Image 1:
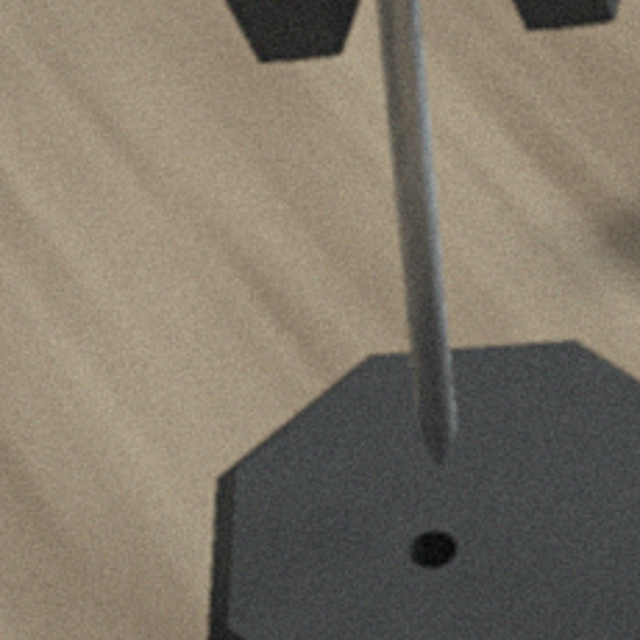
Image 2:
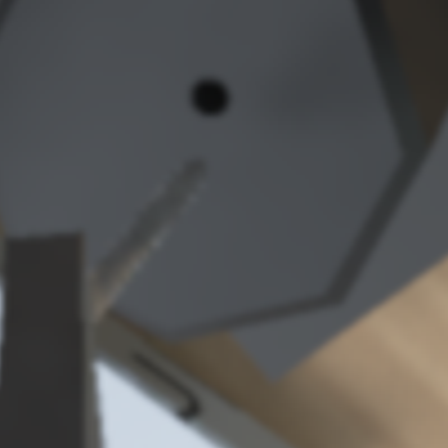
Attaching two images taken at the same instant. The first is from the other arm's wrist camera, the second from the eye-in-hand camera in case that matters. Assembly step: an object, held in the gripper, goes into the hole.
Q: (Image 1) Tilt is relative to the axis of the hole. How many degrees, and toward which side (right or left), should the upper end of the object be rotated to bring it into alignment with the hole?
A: 1.9° to the left
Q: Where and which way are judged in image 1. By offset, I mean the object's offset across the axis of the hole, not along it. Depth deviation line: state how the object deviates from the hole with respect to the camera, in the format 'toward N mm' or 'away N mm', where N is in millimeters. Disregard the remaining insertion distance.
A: away 3 mm
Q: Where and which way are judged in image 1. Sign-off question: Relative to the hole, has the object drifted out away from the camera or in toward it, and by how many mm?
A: Out away from the camera, 3 mm
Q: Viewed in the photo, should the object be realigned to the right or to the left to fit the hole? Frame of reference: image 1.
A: Left
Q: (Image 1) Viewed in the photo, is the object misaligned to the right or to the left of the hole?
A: Right
